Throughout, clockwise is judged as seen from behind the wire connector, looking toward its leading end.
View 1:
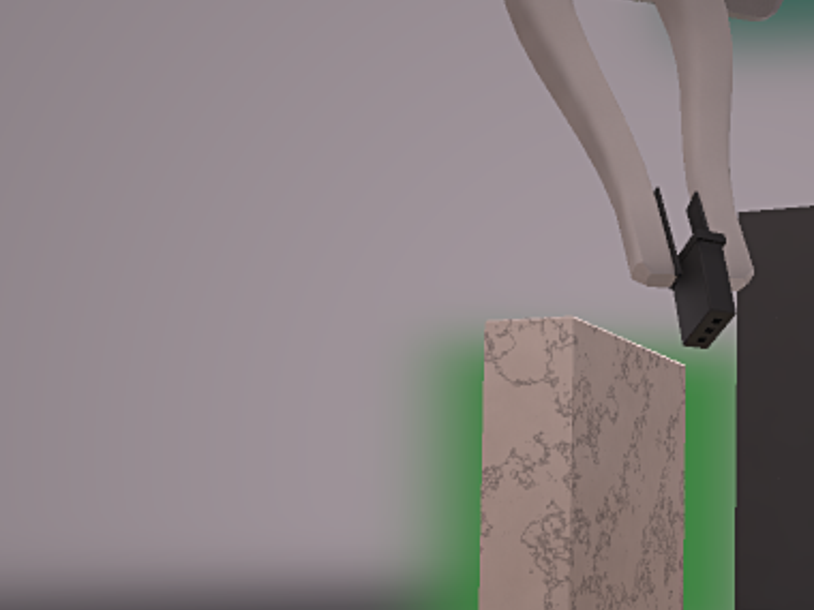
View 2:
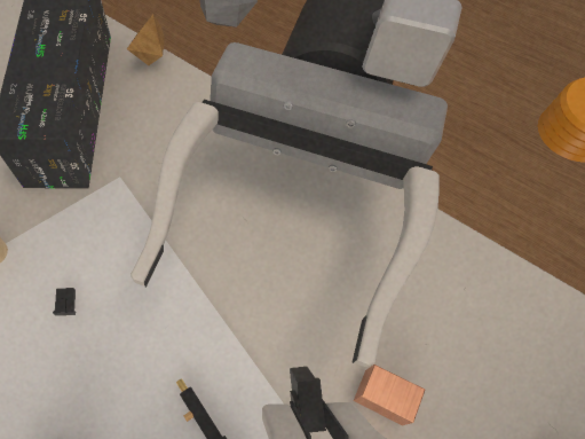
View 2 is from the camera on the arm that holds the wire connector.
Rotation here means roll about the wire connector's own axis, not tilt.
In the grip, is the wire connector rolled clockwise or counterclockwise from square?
Counterclockwise
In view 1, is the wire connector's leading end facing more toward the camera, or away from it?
Toward
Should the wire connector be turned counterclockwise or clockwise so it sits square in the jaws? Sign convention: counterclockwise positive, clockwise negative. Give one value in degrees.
-5.4
